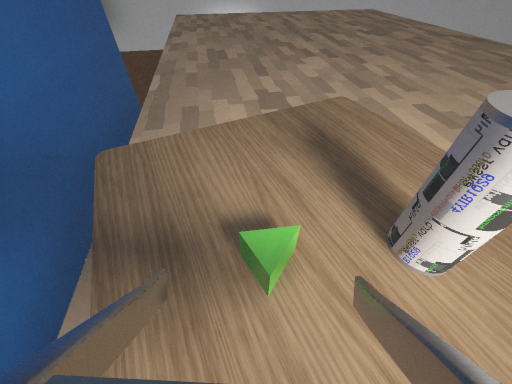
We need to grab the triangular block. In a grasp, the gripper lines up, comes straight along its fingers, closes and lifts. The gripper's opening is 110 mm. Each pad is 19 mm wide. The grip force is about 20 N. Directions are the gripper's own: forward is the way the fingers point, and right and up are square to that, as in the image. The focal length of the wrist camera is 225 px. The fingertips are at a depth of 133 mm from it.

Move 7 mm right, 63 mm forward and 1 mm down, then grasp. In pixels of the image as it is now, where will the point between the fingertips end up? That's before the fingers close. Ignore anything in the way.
(268, 251)

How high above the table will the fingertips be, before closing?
11 mm

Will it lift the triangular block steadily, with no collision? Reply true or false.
true

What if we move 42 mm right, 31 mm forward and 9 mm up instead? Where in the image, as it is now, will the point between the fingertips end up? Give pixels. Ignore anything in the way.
(318, 254)
